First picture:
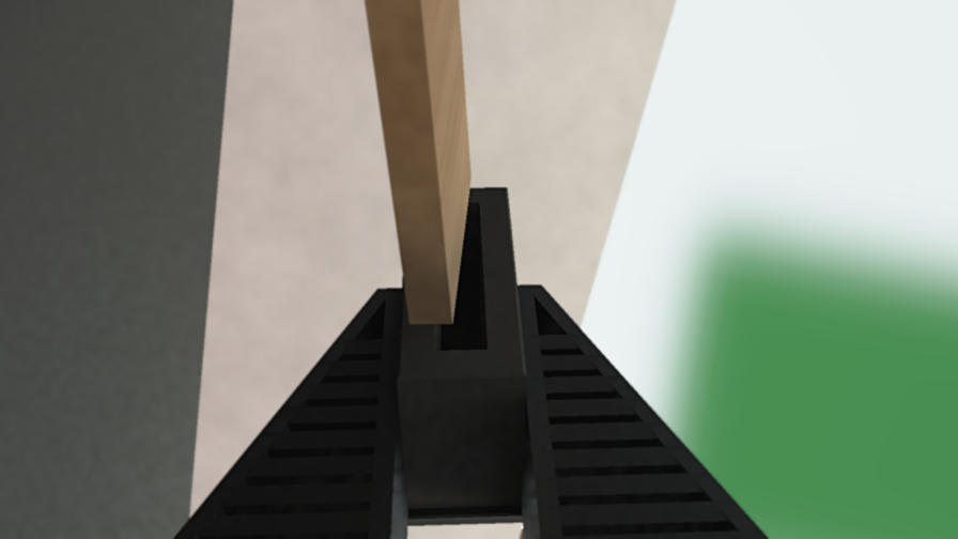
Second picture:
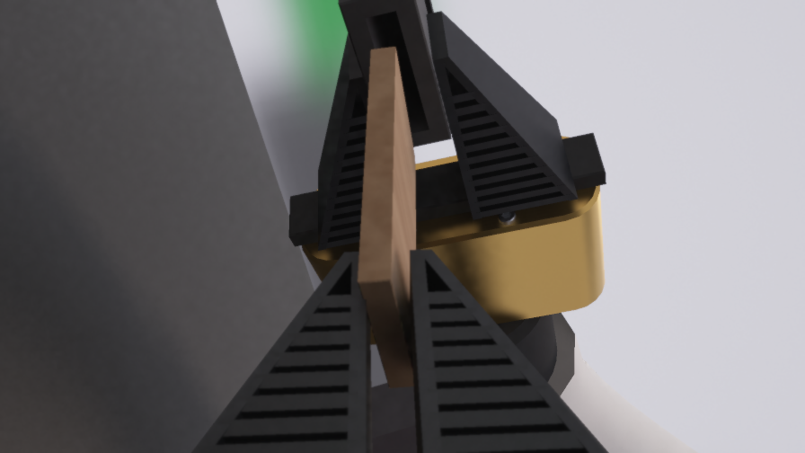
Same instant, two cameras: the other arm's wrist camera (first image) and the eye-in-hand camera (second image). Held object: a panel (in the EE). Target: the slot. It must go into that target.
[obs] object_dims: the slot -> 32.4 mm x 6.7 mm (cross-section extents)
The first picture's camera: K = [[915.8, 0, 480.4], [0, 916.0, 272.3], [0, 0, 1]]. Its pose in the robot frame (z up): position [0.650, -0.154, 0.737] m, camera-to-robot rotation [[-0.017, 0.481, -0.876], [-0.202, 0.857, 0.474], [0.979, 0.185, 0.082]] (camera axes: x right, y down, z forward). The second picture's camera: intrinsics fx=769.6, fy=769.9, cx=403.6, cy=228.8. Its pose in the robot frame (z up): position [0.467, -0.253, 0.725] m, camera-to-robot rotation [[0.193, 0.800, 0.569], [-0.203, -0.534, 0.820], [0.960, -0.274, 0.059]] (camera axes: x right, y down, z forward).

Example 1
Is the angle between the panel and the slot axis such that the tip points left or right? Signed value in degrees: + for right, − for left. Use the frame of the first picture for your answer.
2.8

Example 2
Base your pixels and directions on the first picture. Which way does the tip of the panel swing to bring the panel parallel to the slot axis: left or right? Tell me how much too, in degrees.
left, 2.8 deg
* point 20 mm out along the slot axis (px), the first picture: (456, 144)
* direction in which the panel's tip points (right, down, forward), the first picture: [0.05, 0.76, 0.65]
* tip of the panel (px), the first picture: (443, 244)
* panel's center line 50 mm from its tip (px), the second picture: (391, 283)
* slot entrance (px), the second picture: (399, 77)

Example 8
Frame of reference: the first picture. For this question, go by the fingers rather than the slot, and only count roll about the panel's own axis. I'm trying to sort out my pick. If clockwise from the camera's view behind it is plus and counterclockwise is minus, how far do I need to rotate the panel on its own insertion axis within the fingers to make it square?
7.8°

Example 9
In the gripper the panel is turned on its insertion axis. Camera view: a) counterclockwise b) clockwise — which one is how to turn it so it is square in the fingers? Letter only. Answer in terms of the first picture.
b
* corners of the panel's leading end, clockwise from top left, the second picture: (370, 48), (395, 46), (415, 157), (393, 159)
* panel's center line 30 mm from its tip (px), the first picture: (422, 33)

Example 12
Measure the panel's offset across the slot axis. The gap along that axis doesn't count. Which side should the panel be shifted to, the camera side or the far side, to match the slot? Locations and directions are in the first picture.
The far side, 3 mm.

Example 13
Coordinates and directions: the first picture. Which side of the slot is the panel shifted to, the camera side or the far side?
The camera side, 3 mm.
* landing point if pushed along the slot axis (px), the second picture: (393, 89)
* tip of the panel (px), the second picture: (394, 106)
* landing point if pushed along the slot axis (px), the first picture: (444, 282)
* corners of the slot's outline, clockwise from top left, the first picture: (435, 203), (479, 202), (487, 349), (434, 350)

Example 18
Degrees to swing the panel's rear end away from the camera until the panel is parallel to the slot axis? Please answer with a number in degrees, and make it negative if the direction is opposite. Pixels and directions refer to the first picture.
1.2
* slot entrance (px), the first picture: (459, 269)

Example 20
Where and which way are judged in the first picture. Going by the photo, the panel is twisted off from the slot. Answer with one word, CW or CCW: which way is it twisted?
CW

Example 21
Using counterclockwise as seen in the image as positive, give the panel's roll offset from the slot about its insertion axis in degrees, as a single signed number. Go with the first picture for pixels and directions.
-5.6

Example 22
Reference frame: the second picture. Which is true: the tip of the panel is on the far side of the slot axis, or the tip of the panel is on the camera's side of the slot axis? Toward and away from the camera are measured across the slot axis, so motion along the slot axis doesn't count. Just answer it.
far side

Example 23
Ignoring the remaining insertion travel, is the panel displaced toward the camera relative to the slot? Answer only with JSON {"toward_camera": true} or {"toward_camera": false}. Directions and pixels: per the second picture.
{"toward_camera": false}
